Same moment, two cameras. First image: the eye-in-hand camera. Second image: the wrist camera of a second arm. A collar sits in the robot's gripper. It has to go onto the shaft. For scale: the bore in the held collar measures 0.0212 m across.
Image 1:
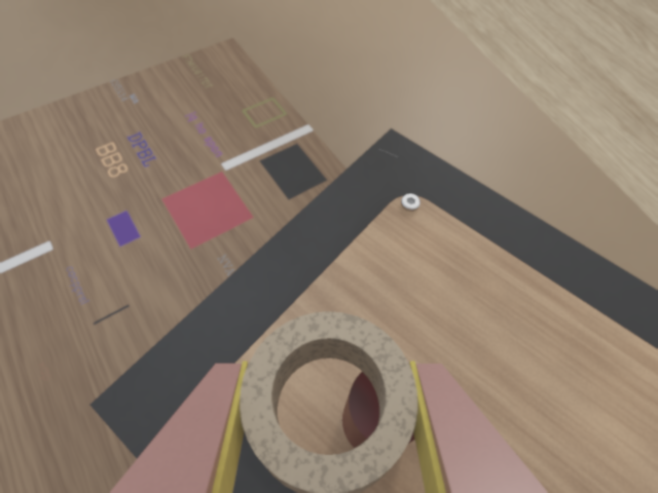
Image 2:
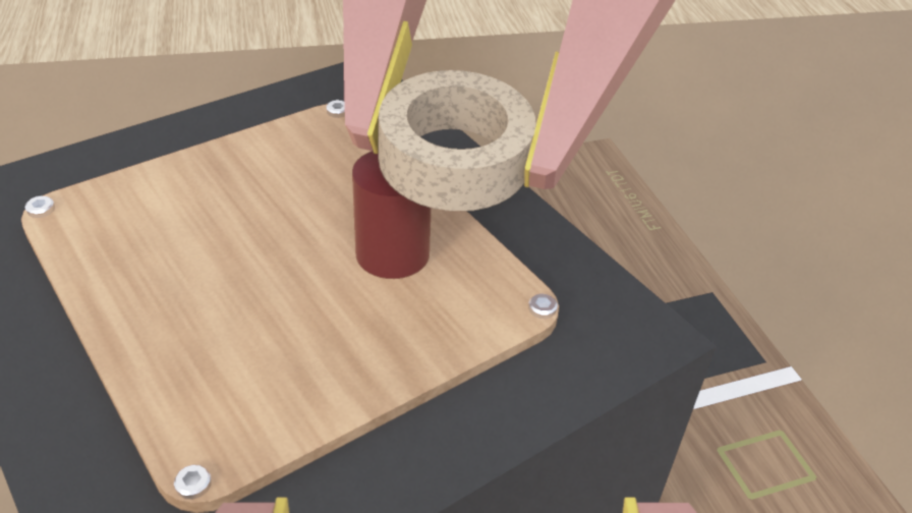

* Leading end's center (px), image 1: (328, 408)
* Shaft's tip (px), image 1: (389, 402)
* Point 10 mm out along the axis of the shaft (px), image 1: (396, 393)
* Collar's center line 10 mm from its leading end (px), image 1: (328, 394)
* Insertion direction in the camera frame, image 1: [-0.03, 0.51, 0.86]
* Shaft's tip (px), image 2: (392, 171)
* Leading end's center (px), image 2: (454, 159)
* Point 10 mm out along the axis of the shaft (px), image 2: (392, 133)
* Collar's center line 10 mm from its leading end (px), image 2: (457, 123)
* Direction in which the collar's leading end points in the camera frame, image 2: [-0.06, 0.68, 0.73]
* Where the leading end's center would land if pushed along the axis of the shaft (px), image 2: (453, 177)
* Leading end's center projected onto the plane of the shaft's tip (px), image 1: (328, 412)
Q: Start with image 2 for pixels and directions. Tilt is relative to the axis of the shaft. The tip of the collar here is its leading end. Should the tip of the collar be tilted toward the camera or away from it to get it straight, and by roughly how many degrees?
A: Toward the camera, 4°
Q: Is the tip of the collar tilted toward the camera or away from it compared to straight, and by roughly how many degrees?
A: Away from the camera, 4°
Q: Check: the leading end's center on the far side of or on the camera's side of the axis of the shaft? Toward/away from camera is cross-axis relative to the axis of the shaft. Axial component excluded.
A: Camera's side
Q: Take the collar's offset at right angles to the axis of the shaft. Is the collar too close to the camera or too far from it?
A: Too close
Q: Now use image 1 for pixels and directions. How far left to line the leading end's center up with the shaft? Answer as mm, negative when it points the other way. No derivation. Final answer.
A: -13.4
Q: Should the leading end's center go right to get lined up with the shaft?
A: Yes
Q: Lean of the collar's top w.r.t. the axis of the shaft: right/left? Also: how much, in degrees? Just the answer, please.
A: Left, 2 degrees
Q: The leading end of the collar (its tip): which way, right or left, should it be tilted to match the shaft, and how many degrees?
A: Left, 2°
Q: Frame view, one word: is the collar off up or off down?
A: down
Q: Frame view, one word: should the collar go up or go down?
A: up
